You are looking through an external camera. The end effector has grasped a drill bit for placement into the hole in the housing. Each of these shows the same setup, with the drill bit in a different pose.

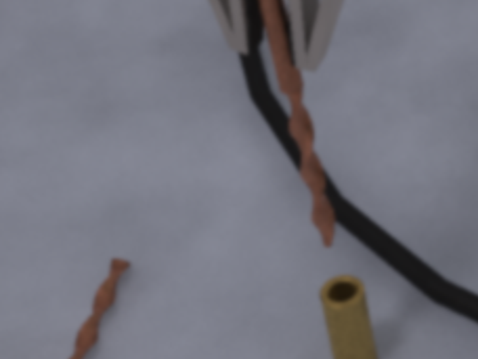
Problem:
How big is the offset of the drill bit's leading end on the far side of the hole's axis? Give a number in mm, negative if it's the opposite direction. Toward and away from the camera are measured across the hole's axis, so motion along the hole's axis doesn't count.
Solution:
-1.0
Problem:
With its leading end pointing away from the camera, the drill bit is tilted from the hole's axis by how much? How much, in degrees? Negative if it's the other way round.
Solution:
-1
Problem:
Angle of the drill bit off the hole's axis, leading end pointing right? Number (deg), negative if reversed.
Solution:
1
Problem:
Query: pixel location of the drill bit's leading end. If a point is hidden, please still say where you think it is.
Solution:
(327, 240)

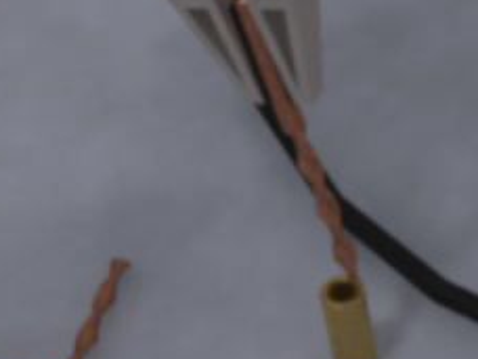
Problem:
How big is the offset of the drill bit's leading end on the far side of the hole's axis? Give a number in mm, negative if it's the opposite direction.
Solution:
0.6
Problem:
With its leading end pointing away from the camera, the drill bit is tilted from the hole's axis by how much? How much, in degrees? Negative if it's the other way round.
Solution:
-6
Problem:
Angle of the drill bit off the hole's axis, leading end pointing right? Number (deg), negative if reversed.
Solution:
8
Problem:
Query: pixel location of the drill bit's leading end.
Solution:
(353, 277)

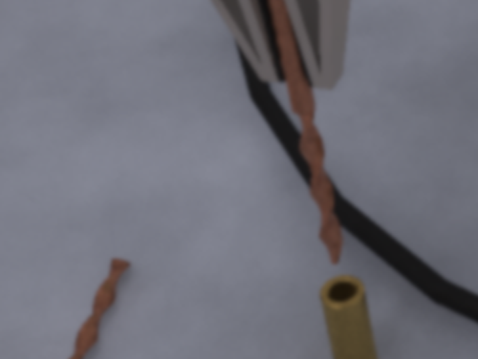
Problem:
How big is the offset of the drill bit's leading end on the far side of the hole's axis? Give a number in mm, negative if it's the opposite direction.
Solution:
0.0
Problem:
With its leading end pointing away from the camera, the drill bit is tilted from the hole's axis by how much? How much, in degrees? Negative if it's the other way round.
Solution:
0
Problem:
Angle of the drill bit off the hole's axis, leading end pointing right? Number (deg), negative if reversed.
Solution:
0
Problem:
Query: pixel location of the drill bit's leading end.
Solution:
(334, 256)

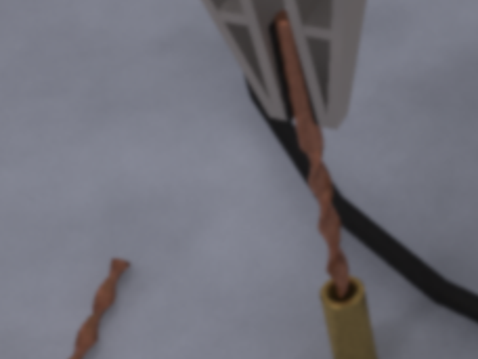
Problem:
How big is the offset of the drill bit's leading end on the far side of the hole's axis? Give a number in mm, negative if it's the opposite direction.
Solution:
0.0
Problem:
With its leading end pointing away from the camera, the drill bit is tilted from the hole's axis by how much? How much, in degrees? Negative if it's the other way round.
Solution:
0
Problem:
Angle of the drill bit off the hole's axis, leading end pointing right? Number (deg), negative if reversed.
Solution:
0
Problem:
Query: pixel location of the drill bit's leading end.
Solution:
(341, 289)

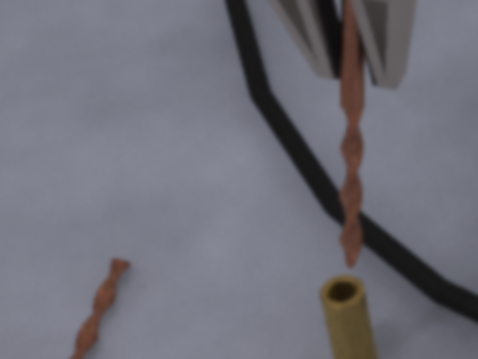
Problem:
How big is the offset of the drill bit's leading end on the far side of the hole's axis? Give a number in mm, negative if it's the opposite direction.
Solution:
-1.8
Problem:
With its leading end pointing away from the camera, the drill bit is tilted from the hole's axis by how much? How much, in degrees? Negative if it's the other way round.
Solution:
-1
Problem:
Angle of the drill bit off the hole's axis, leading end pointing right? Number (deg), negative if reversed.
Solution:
-9
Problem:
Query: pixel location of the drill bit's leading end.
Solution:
(350, 260)
